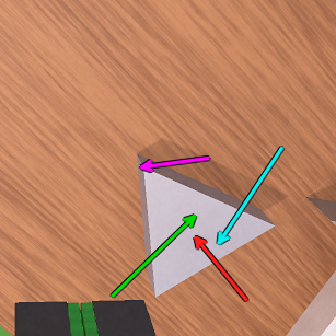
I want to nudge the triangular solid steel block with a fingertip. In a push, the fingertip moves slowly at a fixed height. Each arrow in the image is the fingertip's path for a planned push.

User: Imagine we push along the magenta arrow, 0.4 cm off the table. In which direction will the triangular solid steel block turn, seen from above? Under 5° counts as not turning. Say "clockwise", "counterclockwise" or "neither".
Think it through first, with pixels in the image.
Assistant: The push goes from (208, 158) to (142, 167).
In the image, it goes mostly left.
The center of mass is at (186, 223). Projected to the push's height, it's at (183, 218).
The push's line passes above the center of mass.
Pushing left, above the center of mass, turns it counterclockwise.
Answer: counterclockwise
